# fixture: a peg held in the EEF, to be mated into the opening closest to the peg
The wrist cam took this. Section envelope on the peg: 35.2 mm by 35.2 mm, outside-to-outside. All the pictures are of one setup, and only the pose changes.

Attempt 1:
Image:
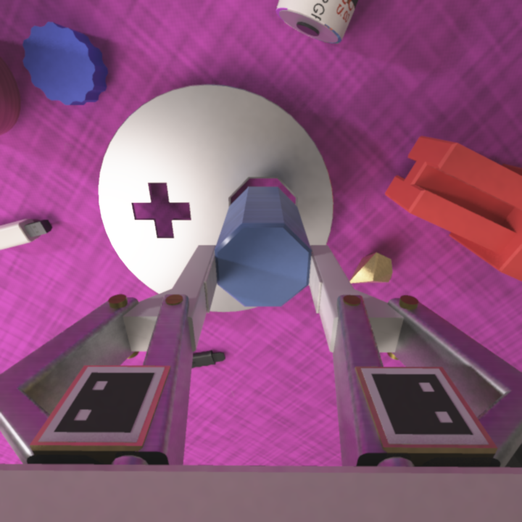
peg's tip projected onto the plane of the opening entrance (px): x=263, y=211

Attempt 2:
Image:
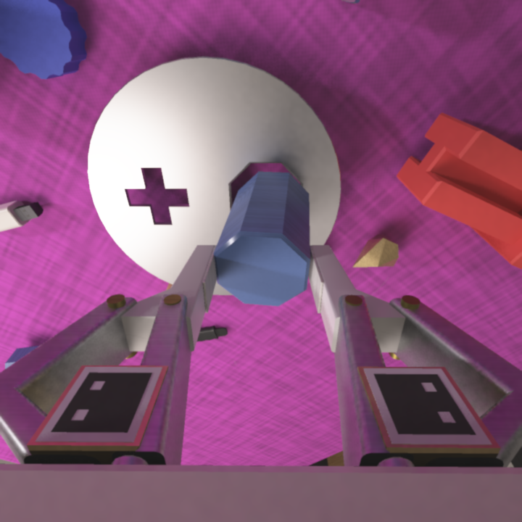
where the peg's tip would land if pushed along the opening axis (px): x=273, y=198

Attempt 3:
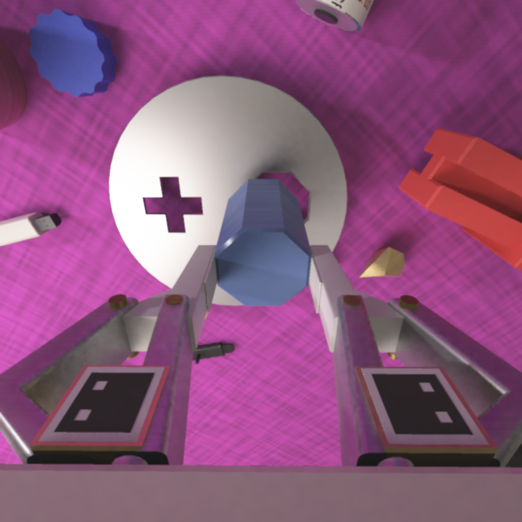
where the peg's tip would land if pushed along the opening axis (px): x=263, y=203

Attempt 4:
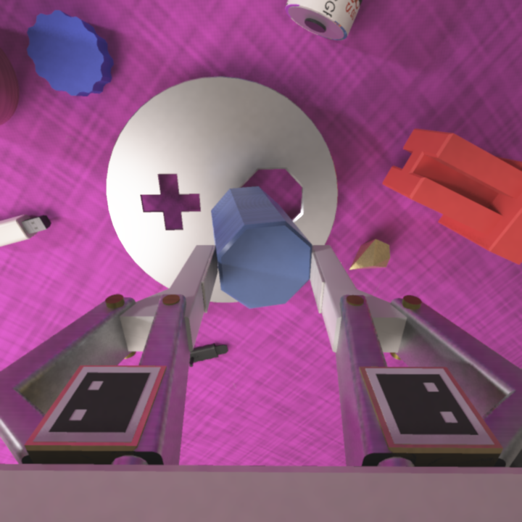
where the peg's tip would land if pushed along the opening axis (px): x=244, y=208

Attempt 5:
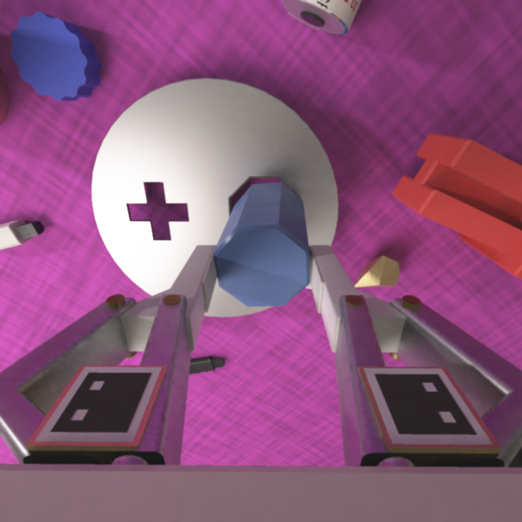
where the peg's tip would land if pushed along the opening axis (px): x=269, y=212

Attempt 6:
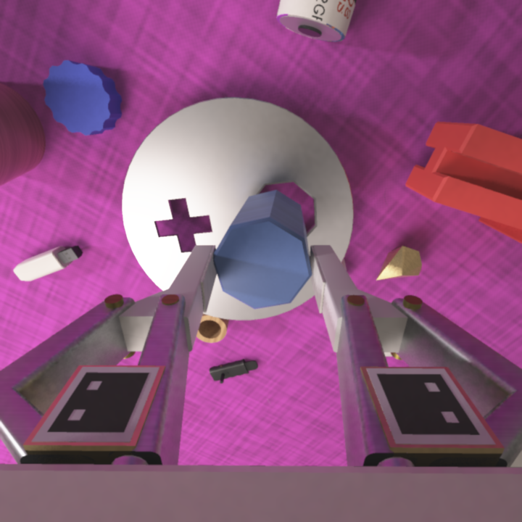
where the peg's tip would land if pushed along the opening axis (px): x=270, y=217

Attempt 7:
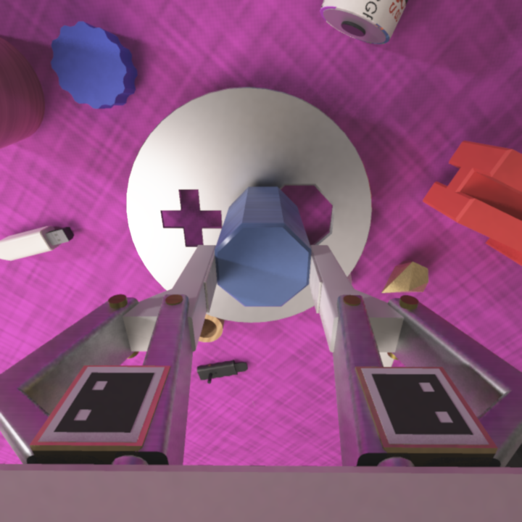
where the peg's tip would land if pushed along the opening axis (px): x=263, y=216

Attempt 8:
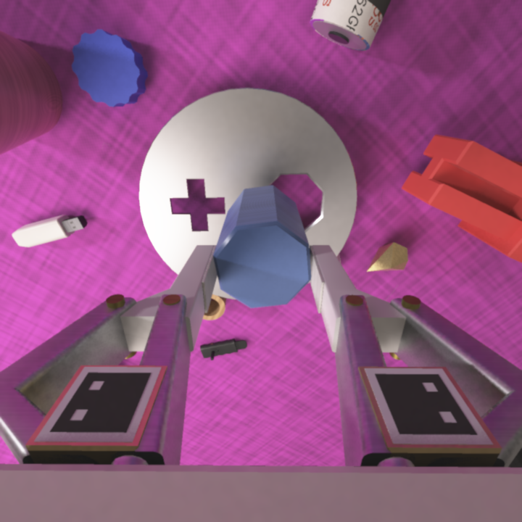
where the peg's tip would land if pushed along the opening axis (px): x=261, y=203
